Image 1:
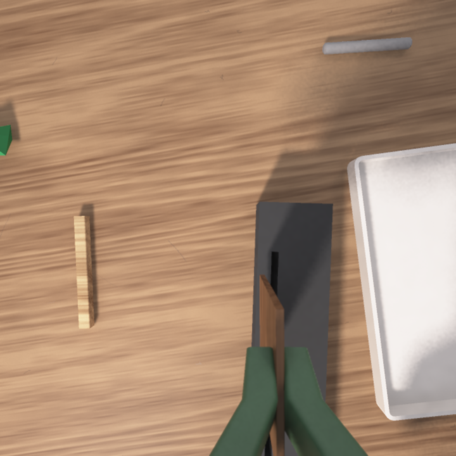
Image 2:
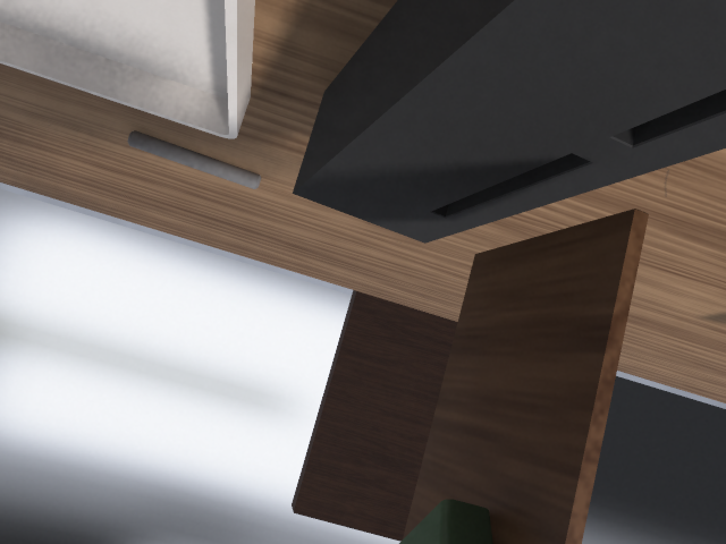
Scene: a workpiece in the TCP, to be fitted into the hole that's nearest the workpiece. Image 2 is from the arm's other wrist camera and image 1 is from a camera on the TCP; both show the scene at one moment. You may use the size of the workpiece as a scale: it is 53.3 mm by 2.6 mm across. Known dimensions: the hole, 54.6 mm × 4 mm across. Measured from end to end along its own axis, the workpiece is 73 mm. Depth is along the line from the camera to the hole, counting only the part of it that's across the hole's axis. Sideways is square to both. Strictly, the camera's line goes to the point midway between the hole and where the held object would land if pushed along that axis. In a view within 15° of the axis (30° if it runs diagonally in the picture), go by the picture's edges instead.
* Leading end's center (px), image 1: (262, 323)
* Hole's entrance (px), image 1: (273, 300)
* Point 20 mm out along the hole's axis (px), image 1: (278, 309)
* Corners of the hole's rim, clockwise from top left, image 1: (271, 251), (278, 252), (275, 348), (268, 348)
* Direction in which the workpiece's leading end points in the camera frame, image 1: [0.04, -0.02, 1.00]
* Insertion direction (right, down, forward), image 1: [0.04, -0.02, 1.00]
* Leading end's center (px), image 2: (545, 237)
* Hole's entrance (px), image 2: (496, 191)
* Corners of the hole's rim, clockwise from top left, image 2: (431, 212), (572, 154), (591, 162), (445, 217)
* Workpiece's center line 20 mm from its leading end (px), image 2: (521, 338)
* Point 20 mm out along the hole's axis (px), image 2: (473, 284)
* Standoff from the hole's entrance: 9.3 mm
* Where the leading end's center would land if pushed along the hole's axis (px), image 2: (555, 192)
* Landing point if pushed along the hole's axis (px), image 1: (260, 318)
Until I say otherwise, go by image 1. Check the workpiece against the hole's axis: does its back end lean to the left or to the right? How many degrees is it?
0 deg
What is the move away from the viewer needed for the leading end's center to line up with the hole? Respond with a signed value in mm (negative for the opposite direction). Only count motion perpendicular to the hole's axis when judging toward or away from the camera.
-7.6
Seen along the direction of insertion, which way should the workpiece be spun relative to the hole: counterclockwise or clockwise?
It should be spun clockwise.
